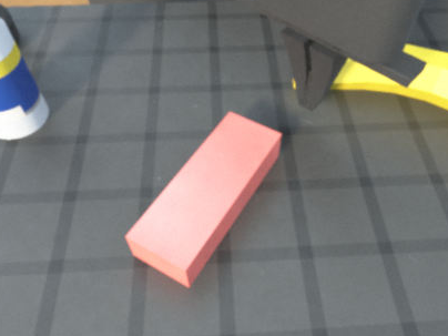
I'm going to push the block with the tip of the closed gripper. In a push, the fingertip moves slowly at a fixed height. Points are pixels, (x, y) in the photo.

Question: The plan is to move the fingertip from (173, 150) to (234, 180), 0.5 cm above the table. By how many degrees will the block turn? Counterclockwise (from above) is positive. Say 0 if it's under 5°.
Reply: -33
